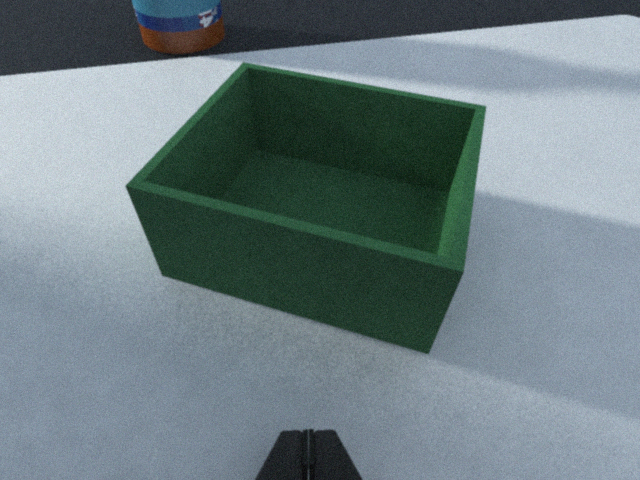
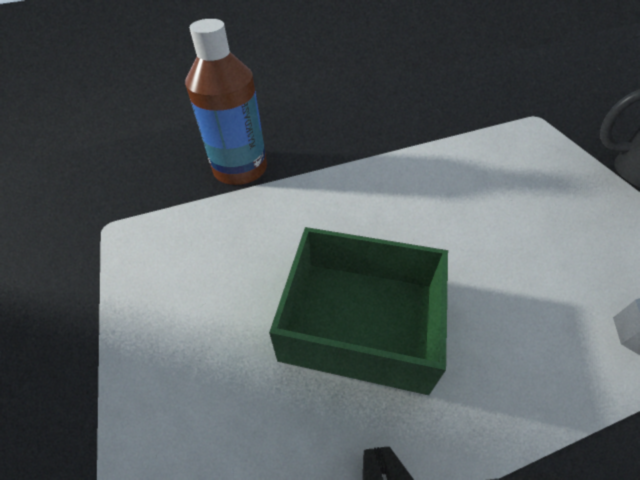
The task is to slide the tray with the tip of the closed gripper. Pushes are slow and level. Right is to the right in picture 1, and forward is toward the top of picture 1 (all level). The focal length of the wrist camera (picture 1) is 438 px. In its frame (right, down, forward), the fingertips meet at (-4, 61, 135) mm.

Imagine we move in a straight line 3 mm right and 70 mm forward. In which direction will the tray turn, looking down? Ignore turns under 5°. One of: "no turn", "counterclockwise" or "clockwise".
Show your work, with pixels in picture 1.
The push goes from (308, 437) to (318, 260).
In picture 1, it goes mostly up.
The center of mass is at (324, 200). Projected to the push's height, it's at (323, 221).
The push's line passes through the center of mass.
Pushing up, through the center of mass, slides it with almost no turn.
Answer: no turn

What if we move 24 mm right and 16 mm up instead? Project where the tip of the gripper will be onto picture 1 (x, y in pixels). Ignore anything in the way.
(394, 418)

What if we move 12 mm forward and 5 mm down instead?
(308, 406)
